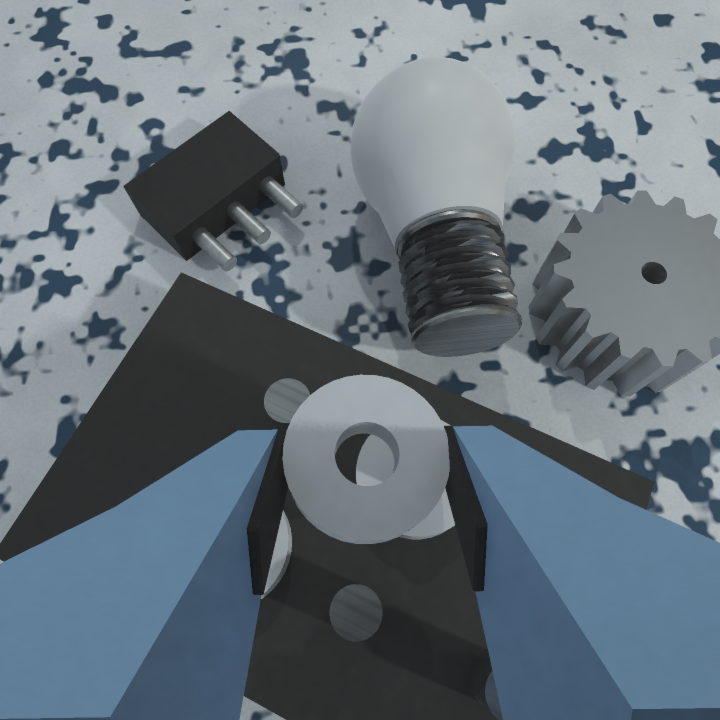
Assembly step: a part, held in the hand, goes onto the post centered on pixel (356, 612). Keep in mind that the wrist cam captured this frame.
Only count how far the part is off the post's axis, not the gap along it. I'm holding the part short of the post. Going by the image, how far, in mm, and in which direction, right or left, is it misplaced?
1 mm, right

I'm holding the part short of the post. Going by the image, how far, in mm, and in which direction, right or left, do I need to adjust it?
1 mm, left

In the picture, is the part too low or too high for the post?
It's too high in the picture.

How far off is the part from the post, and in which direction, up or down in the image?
22 mm up

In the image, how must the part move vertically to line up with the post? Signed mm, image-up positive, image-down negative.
-22 mm

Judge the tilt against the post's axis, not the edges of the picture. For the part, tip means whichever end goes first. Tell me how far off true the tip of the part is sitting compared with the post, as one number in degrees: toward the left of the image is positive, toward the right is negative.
3°

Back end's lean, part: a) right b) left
a

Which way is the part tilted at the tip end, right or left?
Left
